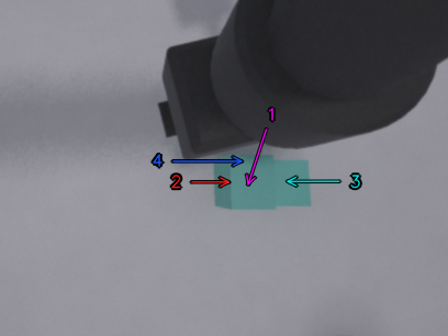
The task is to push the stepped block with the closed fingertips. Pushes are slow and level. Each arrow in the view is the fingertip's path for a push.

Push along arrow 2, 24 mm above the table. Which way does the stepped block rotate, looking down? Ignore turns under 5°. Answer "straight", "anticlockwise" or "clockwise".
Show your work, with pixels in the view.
The push goes from (191, 182) to (228, 182).
In the view, it goes mostly right.
The center of mass is at (250, 182).
The push's line passes through the center of mass.
Pushing right, through the center of mass, slides it with almost no turn.
Answer: straight
